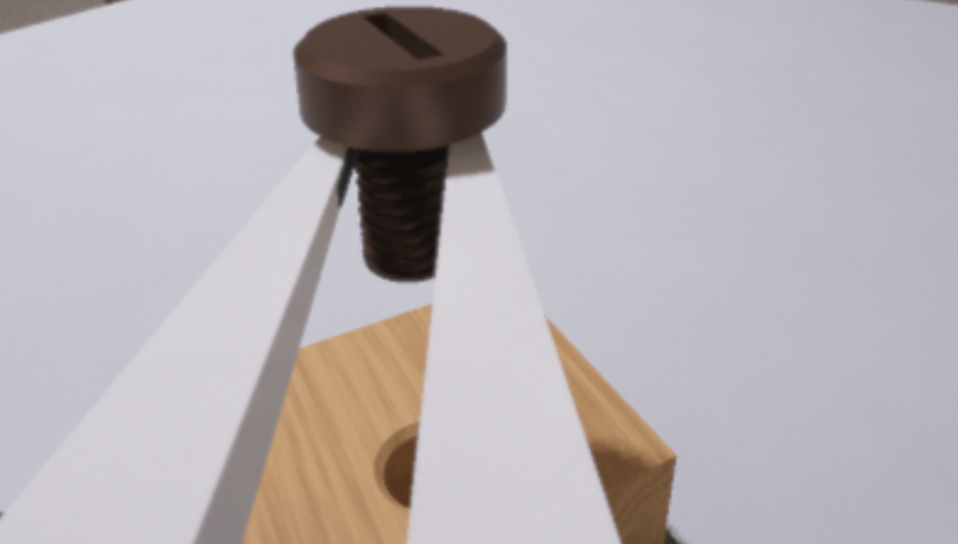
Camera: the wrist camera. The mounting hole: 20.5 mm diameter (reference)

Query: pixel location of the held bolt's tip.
[410, 255]
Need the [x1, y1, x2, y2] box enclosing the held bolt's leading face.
[366, 230, 455, 283]
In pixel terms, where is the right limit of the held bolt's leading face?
[455, 253]
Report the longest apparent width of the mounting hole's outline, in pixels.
95 px
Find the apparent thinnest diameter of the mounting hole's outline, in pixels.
78 px
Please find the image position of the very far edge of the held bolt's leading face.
[409, 230]
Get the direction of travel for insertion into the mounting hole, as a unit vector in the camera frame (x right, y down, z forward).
[0.01, 0.90, 0.43]
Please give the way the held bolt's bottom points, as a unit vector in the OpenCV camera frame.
[0.01, 0.90, 0.43]
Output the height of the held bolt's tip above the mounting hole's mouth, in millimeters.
46.9 mm
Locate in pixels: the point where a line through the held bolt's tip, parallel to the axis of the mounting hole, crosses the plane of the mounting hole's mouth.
[418, 425]
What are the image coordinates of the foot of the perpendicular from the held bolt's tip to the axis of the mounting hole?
[423, 289]
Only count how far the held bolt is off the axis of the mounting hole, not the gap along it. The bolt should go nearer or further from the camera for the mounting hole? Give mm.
Nearer, 11.1 mm.
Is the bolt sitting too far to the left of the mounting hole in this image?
Yes
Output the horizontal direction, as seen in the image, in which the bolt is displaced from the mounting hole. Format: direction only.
left
